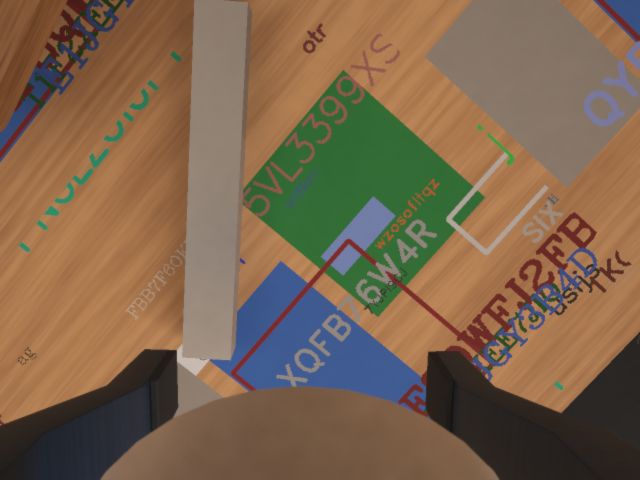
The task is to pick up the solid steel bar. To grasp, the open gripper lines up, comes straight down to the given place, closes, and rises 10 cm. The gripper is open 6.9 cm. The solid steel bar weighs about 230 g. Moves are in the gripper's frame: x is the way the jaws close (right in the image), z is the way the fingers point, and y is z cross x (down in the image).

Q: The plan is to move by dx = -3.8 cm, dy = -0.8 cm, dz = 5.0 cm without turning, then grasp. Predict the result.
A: It's held firmly, and lifts cleanly.

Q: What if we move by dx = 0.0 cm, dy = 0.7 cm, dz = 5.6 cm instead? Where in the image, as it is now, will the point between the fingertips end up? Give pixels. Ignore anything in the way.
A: [303, 338]

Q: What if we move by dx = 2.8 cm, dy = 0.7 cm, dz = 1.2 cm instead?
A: [396, 384]
